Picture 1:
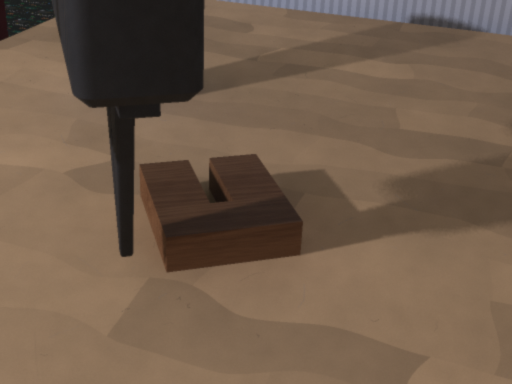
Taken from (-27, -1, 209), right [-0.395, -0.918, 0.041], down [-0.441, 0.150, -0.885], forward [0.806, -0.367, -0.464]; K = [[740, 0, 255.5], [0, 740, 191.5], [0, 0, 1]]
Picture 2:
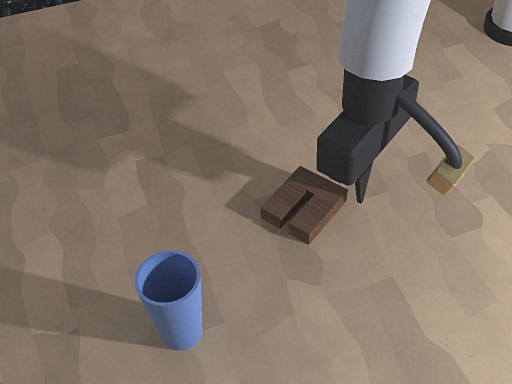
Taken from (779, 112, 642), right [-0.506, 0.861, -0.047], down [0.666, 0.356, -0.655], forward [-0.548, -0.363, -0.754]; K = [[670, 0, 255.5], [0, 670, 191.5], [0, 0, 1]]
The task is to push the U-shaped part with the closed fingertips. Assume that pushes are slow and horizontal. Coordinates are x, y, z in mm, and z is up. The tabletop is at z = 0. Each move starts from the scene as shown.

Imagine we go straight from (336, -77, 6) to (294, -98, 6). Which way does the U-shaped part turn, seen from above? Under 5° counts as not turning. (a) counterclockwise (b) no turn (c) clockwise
a

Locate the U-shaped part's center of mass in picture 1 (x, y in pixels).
(216, 209)

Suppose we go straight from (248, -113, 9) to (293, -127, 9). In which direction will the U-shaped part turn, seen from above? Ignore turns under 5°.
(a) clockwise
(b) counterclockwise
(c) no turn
c
